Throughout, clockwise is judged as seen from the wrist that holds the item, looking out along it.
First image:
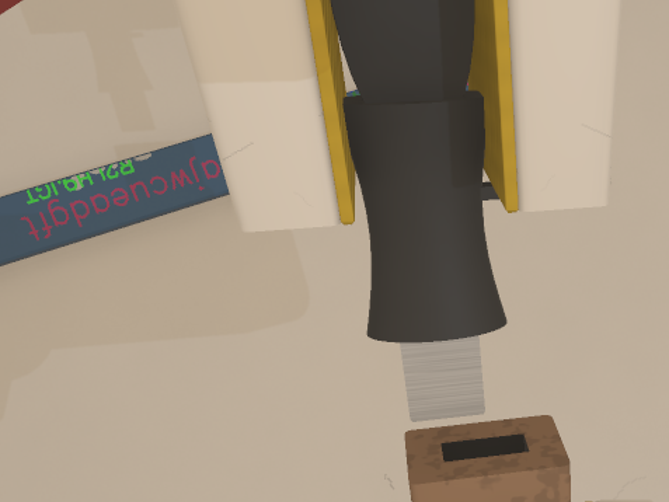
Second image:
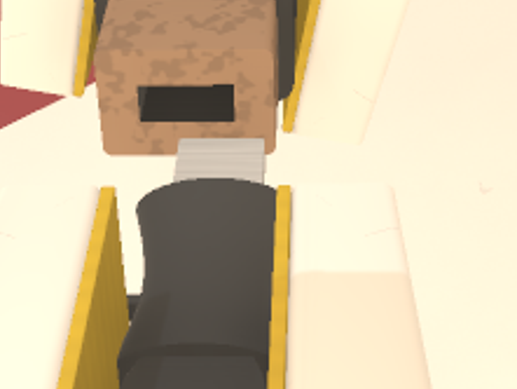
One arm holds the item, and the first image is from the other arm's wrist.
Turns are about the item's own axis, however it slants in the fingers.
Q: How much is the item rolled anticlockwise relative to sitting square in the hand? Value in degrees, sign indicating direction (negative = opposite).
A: 0
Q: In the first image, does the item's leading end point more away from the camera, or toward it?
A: away
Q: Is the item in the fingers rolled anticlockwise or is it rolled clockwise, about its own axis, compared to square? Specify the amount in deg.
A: 0°
